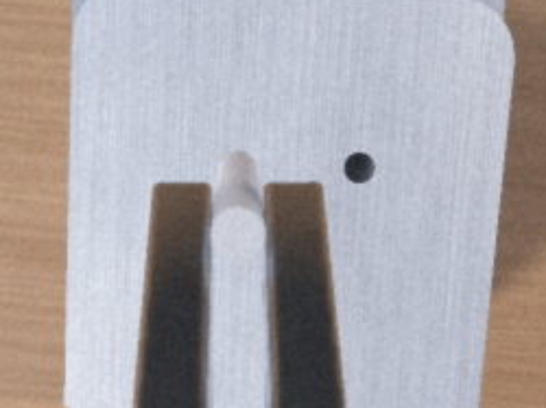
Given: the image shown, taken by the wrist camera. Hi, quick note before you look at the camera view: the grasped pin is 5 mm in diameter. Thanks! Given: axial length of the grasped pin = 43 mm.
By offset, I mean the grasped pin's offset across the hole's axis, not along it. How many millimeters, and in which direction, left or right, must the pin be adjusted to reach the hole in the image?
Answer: 21.3 mm, right

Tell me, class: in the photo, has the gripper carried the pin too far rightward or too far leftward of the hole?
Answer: It has carried it too far leftward.

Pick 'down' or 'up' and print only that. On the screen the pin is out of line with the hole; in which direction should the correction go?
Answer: down

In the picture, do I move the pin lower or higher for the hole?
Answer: Move it lower in the picture.
